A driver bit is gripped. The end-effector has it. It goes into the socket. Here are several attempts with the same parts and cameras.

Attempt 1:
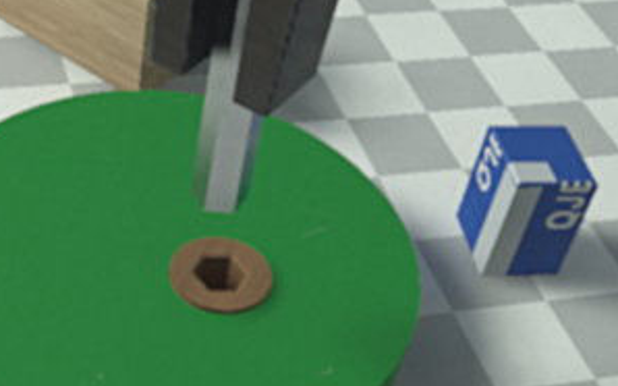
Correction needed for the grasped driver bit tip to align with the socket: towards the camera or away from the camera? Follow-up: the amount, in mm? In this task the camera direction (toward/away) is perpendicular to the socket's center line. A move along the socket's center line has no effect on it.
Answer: 8.8 mm away
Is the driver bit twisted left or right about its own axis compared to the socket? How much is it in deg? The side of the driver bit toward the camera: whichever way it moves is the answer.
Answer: 7° left
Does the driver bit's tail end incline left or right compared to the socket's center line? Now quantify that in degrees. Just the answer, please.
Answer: 0°
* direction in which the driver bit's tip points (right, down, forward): [-0.09, 0.72, 0.69]

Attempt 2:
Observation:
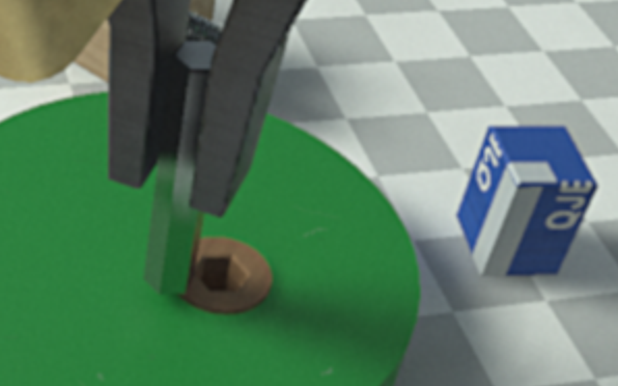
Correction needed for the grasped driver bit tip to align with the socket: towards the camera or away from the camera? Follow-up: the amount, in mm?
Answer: 5.1 mm away
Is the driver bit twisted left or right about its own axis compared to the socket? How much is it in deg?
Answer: 4° right
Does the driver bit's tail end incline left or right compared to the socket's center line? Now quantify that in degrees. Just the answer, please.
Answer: 0°
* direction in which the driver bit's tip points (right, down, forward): [-0.09, 0.72, 0.69]

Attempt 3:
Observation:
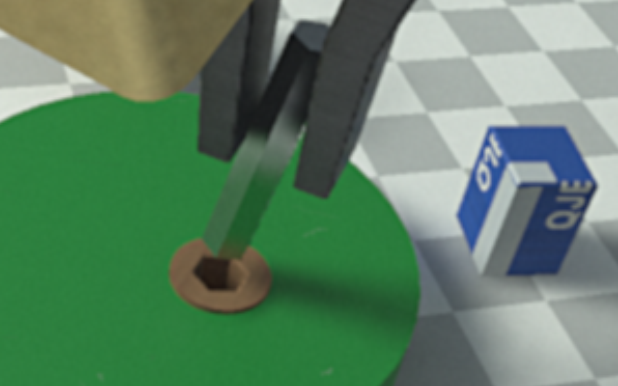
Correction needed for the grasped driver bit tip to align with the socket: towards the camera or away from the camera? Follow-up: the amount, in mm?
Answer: 1.4 mm towards
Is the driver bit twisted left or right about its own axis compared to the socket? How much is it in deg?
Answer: 1° right
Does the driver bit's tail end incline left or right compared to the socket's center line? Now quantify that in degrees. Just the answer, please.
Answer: 9° right
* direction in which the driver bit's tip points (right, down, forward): [-0.24, 0.64, 0.73]

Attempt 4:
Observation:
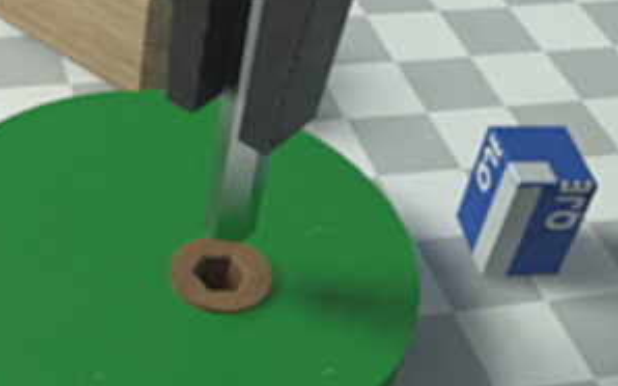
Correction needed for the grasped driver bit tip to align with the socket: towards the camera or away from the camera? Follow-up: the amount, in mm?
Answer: 0.0 mm
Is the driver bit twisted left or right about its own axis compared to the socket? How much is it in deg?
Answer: 11° left
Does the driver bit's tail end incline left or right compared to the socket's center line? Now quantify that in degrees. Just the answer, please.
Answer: 1° left
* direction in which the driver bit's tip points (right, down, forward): [-0.08, 0.74, 0.66]

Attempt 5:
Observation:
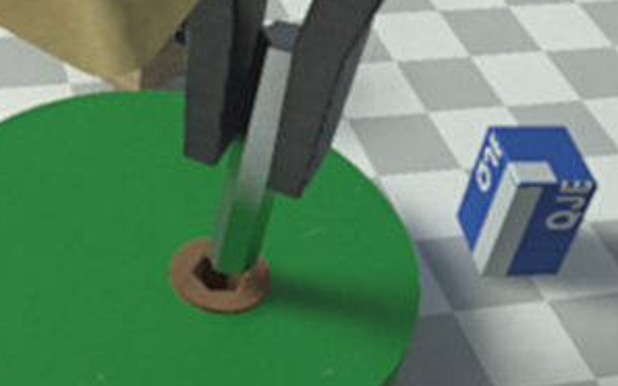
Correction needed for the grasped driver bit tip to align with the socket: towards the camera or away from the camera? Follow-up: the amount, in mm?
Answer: 0.6 mm away
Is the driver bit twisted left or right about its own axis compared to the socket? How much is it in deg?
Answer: 15° left
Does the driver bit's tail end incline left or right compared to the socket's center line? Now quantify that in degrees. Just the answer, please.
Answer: 2° right
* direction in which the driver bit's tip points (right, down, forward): [-0.12, 0.71, 0.69]
